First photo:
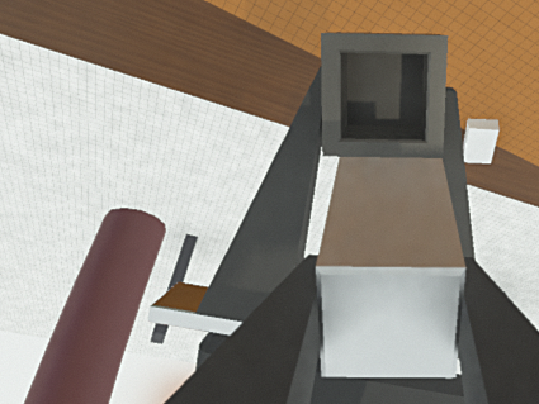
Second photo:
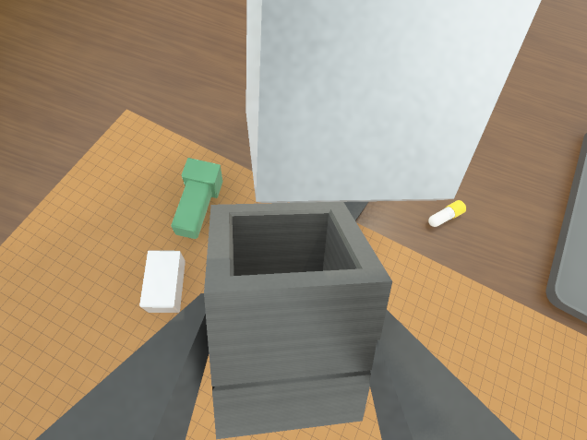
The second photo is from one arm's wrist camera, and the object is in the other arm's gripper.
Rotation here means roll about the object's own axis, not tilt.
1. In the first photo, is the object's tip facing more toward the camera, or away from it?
Away
